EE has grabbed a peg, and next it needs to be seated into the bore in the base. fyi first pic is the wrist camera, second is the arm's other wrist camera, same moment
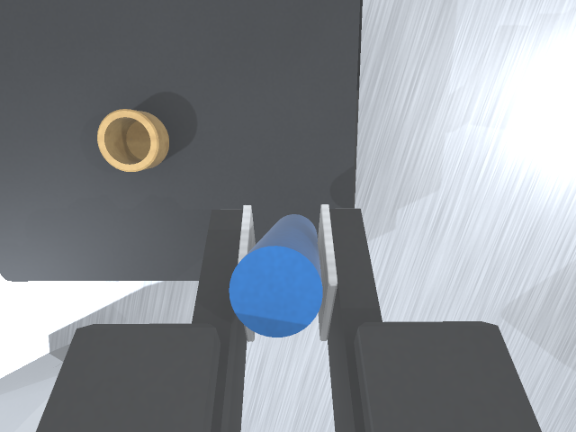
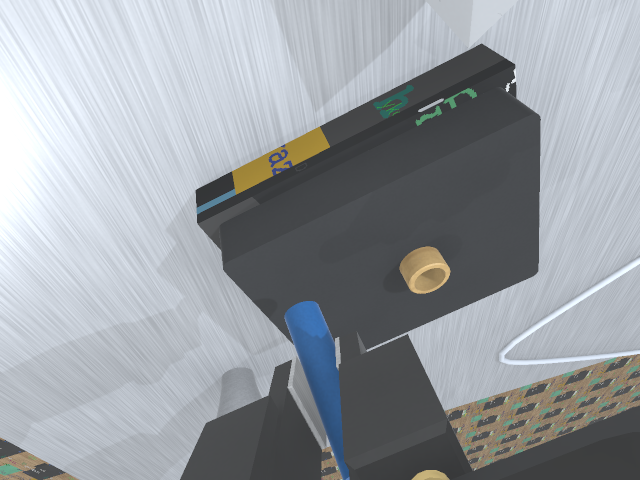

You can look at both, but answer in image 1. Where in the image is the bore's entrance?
(127, 141)
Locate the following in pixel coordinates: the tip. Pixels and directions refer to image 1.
(294, 236)
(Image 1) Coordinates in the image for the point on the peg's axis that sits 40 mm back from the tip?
(278, 285)
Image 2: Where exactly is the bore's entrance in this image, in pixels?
(430, 279)
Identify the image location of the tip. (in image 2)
(301, 312)
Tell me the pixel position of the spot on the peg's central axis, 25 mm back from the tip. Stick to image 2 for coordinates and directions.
(334, 395)
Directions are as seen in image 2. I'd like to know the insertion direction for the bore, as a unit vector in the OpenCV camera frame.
[-0.24, -0.67, 0.70]
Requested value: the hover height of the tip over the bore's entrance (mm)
6.5 mm
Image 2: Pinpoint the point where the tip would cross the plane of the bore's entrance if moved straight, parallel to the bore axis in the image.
(296, 294)
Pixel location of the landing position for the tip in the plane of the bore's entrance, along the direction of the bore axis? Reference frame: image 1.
(293, 229)
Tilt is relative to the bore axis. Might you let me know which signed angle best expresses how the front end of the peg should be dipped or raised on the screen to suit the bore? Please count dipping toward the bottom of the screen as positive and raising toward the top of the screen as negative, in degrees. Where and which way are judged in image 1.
-8°
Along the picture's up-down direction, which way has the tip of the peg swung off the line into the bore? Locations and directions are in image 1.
Downward
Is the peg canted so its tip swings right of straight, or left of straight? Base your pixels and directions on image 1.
Right
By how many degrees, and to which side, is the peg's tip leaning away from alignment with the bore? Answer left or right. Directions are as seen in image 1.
4 degrees, right
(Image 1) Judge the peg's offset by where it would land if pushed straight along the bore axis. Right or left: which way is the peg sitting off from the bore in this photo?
right
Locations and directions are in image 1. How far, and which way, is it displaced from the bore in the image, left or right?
37.9 mm right
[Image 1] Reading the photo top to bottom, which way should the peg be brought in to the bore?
Toward the top
